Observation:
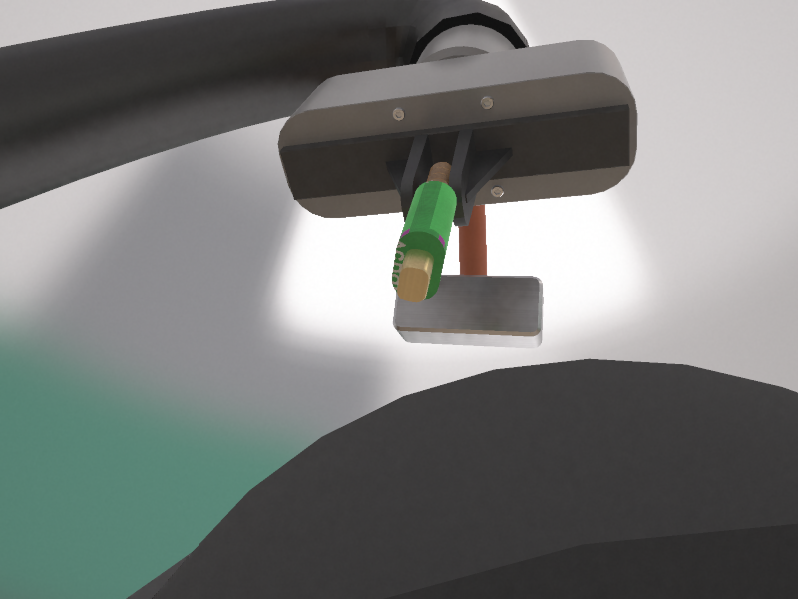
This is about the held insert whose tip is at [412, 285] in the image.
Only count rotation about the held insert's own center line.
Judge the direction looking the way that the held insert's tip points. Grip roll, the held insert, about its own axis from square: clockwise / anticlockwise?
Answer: Anticlockwise
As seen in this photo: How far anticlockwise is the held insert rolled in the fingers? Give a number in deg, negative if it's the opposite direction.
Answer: -19
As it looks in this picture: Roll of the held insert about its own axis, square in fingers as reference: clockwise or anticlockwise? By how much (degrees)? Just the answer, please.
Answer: 19° clockwise
